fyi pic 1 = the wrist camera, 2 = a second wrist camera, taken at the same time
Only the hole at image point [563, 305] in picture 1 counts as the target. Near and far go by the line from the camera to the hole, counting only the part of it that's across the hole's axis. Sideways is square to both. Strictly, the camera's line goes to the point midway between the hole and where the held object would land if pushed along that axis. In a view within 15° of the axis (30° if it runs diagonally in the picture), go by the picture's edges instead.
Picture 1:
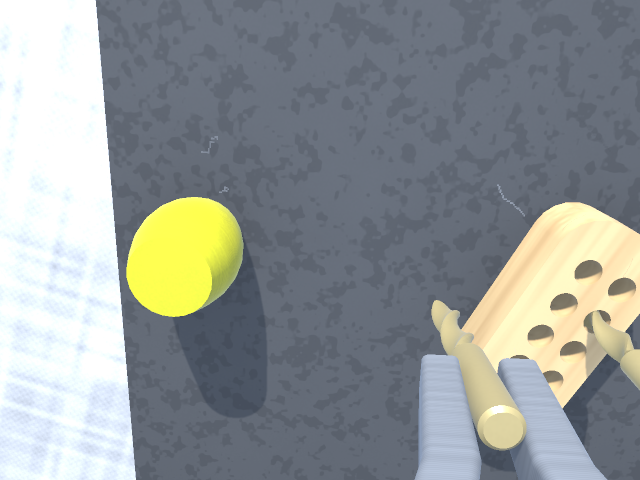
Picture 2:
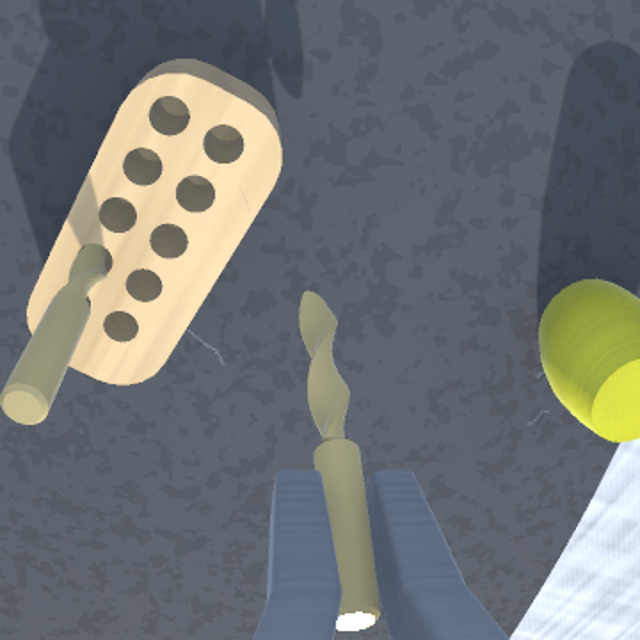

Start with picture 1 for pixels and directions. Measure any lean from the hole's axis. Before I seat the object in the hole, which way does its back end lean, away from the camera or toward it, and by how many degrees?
Toward the camera, by 11 degrees.
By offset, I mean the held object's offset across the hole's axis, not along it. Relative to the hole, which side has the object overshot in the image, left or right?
Left
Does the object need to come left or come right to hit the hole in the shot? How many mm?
Right, 30.5 mm
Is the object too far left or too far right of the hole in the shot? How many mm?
Left, 30.5 mm
